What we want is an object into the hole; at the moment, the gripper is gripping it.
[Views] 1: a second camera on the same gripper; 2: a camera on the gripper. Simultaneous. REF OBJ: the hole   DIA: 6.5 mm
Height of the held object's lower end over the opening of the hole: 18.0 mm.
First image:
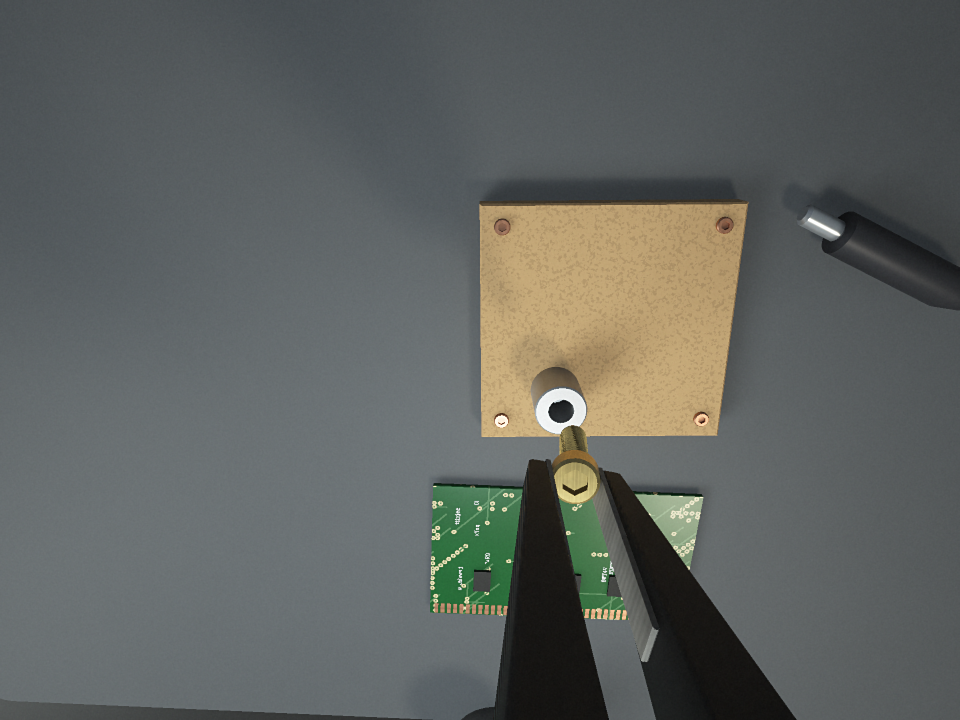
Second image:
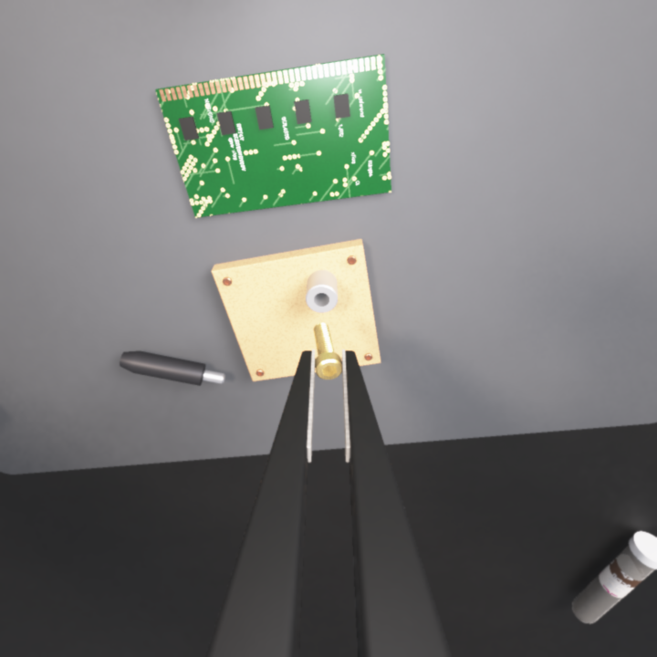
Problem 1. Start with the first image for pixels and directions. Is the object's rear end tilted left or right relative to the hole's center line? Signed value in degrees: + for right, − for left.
-5
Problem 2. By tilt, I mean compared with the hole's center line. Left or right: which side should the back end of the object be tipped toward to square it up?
Right
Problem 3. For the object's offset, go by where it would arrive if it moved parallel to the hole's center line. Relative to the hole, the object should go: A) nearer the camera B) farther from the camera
B
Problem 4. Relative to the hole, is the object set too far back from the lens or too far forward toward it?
Too far forward toward the lens, 1.8 mm.
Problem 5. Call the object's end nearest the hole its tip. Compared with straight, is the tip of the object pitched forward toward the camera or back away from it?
The tip is pitched back away from the camera.
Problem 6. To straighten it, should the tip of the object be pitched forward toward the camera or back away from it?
The tip should be pitched forward toward the camera.
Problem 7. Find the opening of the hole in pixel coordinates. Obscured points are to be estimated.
[561, 411]
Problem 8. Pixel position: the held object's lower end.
[572, 437]
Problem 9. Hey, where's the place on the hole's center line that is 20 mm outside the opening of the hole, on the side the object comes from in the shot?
[572, 449]
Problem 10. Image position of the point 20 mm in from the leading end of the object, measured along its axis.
[574, 475]
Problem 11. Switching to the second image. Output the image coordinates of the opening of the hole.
[321, 299]
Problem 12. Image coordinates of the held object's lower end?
[321, 328]
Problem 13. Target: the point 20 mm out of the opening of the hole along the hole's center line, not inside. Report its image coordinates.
[320, 327]
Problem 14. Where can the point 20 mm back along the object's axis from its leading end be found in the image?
[328, 364]
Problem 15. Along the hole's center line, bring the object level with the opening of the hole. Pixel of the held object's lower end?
[321, 304]
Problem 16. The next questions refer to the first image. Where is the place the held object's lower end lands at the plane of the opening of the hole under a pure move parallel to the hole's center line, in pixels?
[563, 404]
